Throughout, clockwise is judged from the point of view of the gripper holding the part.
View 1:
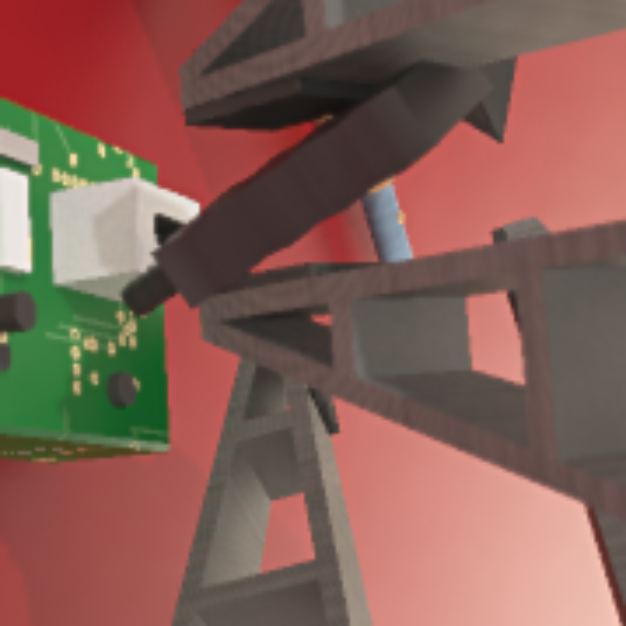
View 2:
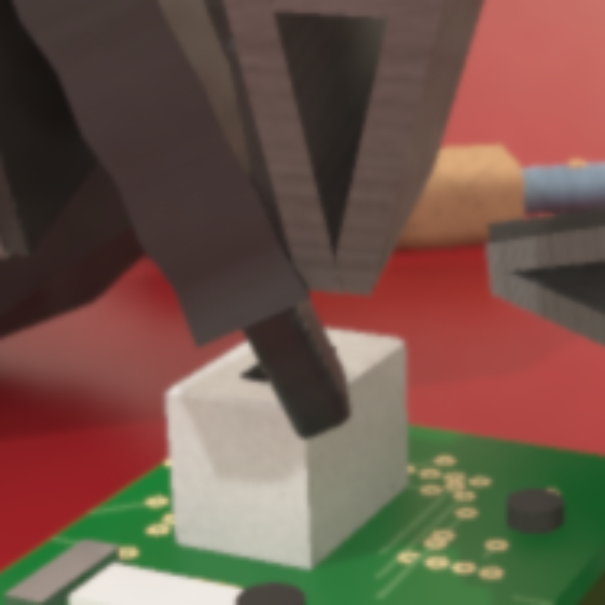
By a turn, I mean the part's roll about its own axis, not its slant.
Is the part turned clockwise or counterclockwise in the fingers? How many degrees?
Counterclockwise, 26°
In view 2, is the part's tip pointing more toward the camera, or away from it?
Away
